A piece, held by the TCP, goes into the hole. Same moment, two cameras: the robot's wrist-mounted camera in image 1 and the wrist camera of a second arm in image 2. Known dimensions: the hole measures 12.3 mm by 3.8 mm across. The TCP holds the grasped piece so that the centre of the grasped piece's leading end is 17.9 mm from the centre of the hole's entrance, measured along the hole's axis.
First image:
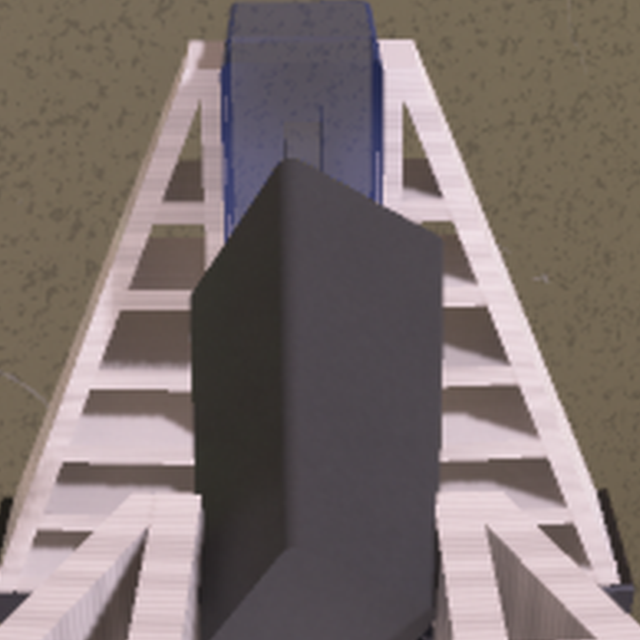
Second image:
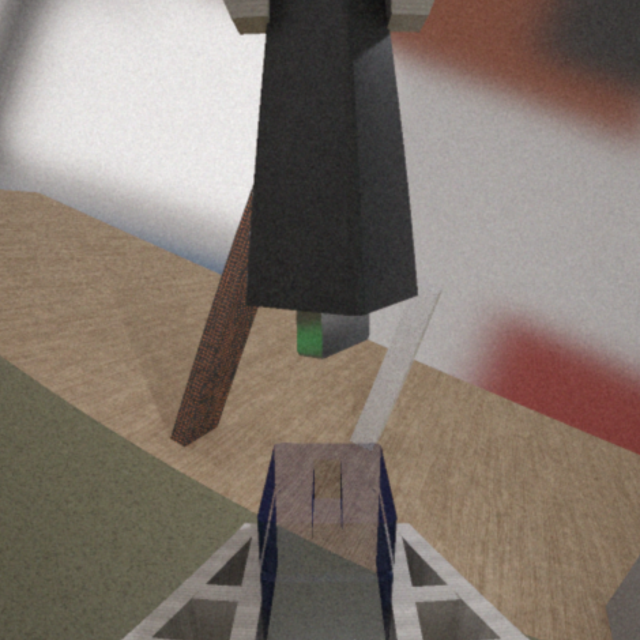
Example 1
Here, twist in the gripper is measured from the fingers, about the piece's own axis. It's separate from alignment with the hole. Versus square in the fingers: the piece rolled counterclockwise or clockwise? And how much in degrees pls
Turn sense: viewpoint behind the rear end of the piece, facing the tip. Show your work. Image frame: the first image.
Across its tip, its midline runs from (299,234) to (331,251)
Square in the fingers, that would run from (296,243) to (334,243)
So it's rolled about 32° clockwise
Answer: Clockwise, 32°
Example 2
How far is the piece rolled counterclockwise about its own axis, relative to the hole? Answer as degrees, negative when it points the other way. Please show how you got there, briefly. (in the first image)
Across its tip, its midline runs from (299,234) to (331,251)
Matched to the hole, that would run from (296,243) to (334,243)
So it's rolled about 32° clockwise
Answer: -32
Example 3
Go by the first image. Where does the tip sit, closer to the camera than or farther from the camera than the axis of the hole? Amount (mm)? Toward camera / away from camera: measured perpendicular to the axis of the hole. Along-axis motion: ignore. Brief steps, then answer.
The first image: tip at (315,243), hole at (303,177)
The second image: tip at (335,347), hole at (327,477)
Let g be the gap along the axis, d the offset away from the first image's camera, and s the offset to the right in the first image
s ≈ 1.0 mm
In the first image it looks 6.0 mm out along the axis: 0.39 g + 0.92 d - 0.01 s = 6.0
In the second image it looks 16.5 mm out along the axis: 0.9 g - 0.43 d + 0.01 s = 16.5
Solving: g = 17.8 mm, d = -1.0 mm
Answer: Closer, 1.0 mm
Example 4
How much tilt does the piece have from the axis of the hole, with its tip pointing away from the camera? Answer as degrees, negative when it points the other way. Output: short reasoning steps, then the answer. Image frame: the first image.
If it were straight, the piece would be seen about 26° from end-on
It's seen about 27° from end-on
Its rear end leans 27 - 26 = 1° farther from the camera, so its tip points closer to the camera
Answer: -1
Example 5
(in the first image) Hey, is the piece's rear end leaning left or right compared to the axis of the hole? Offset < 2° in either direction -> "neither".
neither
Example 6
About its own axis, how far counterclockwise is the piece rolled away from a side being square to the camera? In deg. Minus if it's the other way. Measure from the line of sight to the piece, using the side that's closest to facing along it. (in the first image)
-32
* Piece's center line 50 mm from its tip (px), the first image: (317,614)
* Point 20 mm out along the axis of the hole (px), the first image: (304,263)
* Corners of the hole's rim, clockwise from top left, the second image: (314,459), (340,459), (342,498), (311,498)
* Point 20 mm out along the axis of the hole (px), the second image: (327,332)
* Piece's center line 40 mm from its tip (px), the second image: (329,33)
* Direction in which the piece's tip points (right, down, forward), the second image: [0.02, 0.99, 0.14]
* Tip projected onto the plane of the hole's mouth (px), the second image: (334,474)
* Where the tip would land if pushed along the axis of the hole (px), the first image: (312,168)
